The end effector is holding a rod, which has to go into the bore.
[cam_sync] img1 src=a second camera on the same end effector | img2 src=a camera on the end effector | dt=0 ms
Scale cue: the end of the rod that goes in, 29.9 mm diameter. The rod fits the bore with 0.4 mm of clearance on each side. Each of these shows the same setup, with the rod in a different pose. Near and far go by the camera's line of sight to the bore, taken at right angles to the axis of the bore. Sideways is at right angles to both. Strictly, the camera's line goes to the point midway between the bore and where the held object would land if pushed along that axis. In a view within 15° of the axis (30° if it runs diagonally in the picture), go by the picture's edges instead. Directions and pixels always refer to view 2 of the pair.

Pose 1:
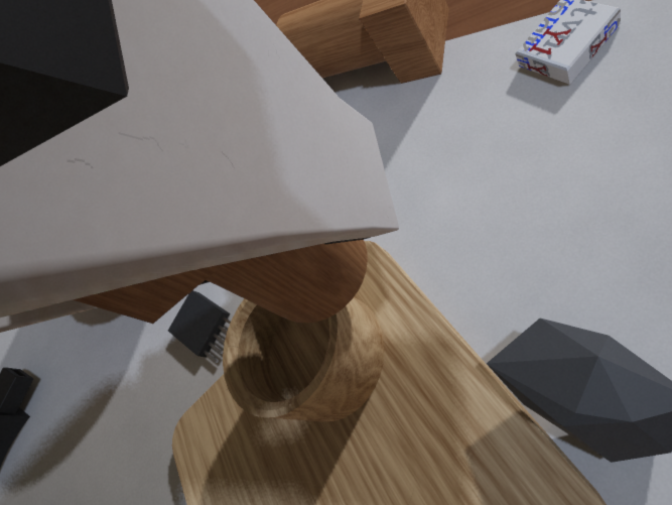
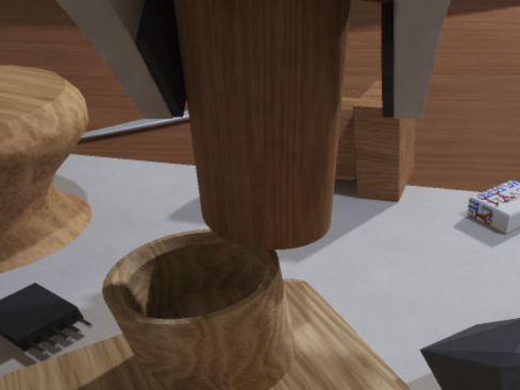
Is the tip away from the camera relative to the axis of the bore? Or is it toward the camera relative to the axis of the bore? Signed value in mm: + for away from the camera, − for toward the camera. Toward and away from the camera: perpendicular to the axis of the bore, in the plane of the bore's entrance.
+9.5
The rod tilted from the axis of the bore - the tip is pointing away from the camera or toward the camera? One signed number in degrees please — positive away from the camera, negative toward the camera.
+5
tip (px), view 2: [268, 214]
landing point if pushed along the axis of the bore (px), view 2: [272, 235]
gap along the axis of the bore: 5.4 mm

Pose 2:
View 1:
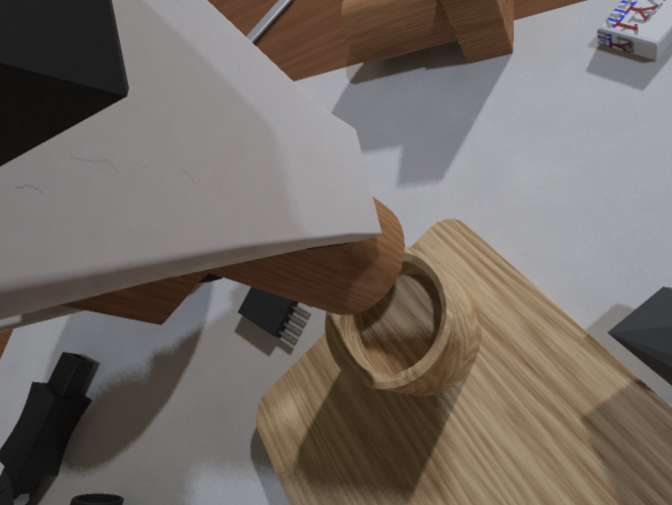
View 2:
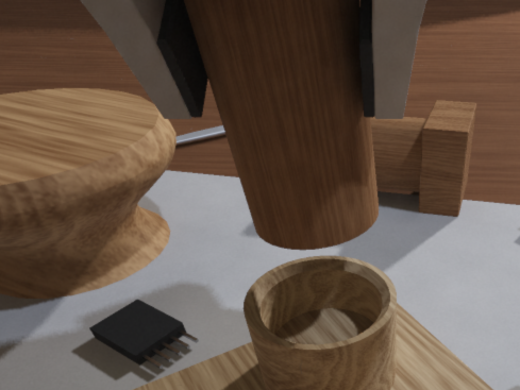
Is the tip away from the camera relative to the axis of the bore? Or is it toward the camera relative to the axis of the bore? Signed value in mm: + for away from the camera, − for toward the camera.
+11.1
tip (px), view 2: [317, 215]
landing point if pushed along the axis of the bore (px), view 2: [323, 271]
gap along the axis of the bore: 15.8 mm

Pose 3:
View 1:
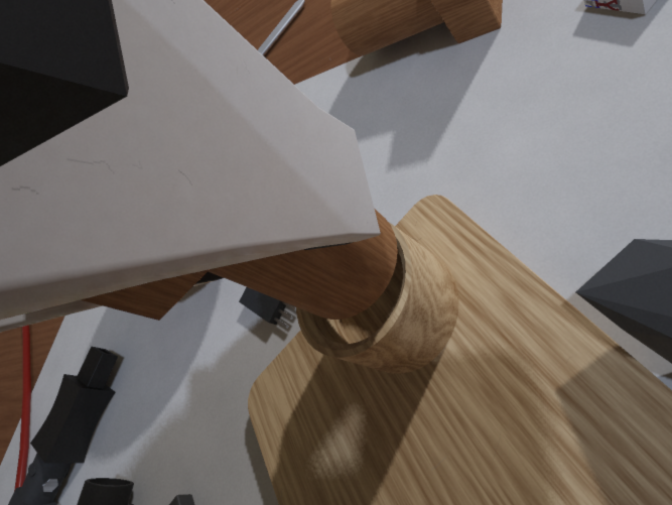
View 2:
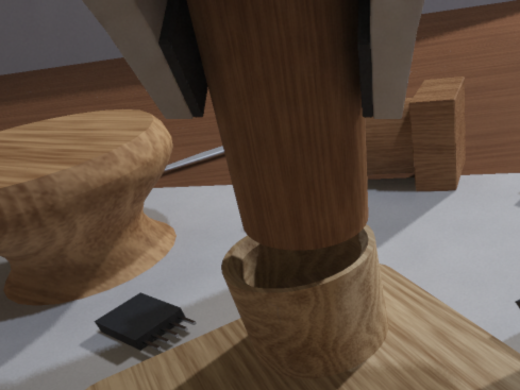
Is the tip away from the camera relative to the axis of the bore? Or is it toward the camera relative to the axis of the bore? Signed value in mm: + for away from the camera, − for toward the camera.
+2.3
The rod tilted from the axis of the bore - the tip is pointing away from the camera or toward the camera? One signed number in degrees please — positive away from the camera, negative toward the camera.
+4
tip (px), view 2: [306, 217]
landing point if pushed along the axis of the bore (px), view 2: [312, 241]
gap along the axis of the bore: 6.2 mm

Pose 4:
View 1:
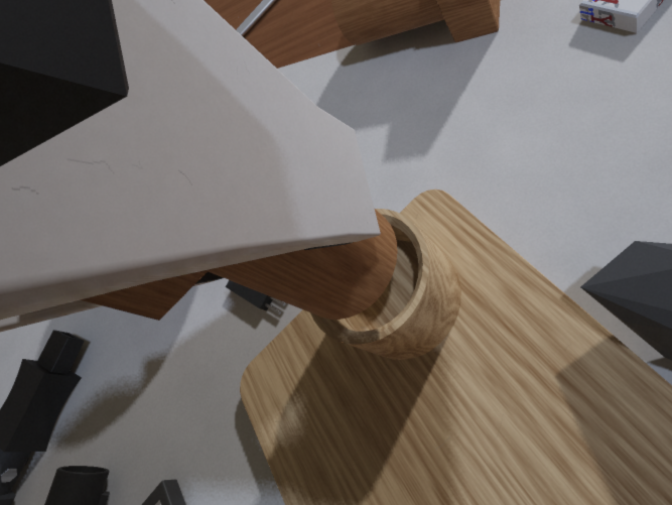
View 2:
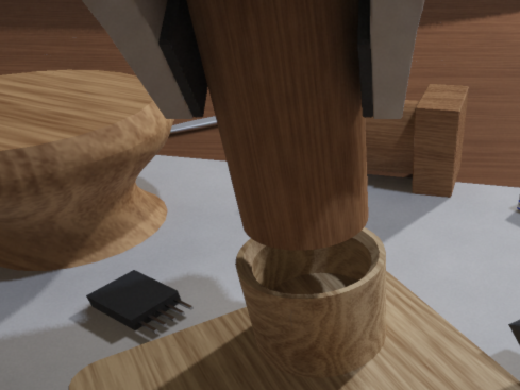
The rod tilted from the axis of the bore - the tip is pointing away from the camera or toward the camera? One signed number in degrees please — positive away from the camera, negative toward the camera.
0
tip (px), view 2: [306, 217]
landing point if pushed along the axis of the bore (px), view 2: [311, 254]
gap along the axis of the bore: 10.0 mm

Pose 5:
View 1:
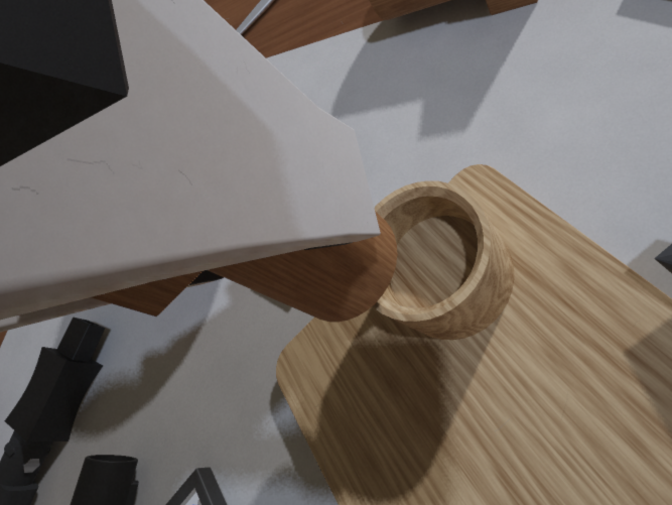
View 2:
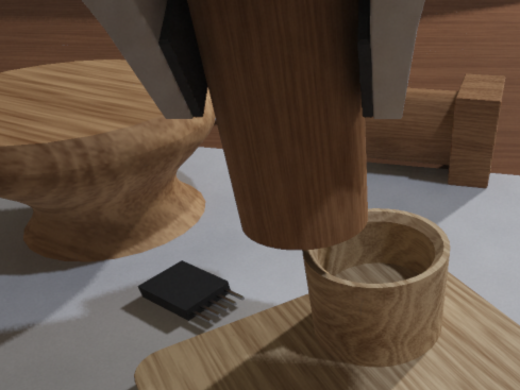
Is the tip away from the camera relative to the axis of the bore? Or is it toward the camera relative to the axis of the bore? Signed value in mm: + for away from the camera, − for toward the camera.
-1.5
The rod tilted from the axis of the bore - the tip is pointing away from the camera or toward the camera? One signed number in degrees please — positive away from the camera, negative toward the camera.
-2
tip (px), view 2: [305, 218]
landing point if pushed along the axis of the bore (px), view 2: [310, 250]
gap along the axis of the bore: 8.7 mm

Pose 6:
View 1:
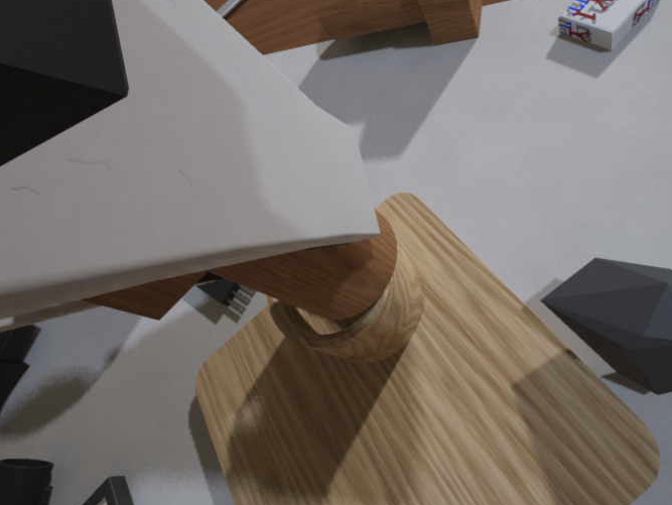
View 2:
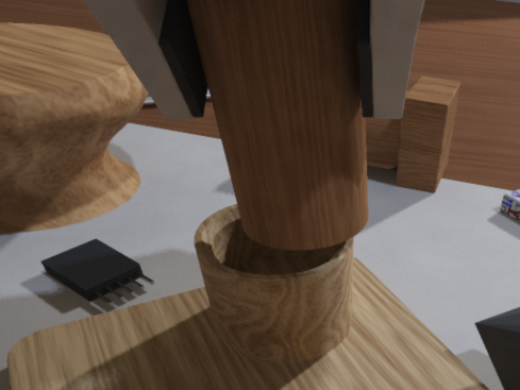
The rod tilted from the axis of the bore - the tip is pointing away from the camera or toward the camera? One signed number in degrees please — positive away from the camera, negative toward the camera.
-1
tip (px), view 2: [306, 217]
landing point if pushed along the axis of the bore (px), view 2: [307, 234]
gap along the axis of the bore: 4.6 mm
